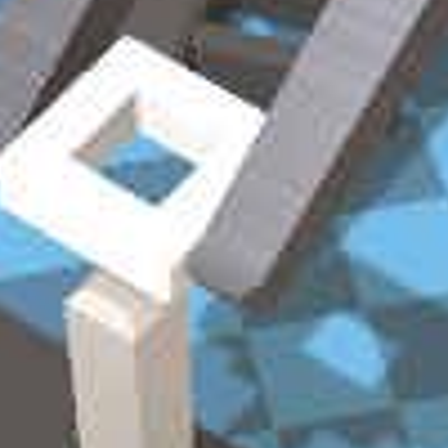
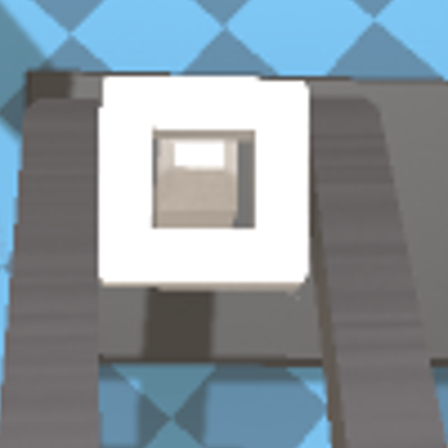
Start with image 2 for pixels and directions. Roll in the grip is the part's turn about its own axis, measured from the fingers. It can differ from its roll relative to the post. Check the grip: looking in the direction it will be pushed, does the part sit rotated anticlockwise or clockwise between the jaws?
It sits rotated clockwise between the jaws.
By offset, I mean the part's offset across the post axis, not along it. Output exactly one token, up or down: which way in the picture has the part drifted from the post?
down
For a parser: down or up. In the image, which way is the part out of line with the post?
down
